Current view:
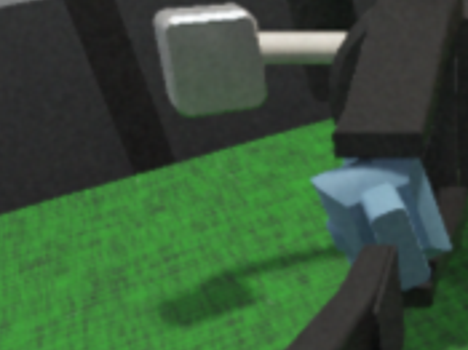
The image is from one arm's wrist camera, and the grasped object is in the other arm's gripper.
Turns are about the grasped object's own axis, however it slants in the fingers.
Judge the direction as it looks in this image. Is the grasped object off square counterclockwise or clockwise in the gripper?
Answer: Counterclockwise
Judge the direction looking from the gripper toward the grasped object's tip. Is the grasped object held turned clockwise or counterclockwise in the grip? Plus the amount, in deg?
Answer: 15.7° clockwise
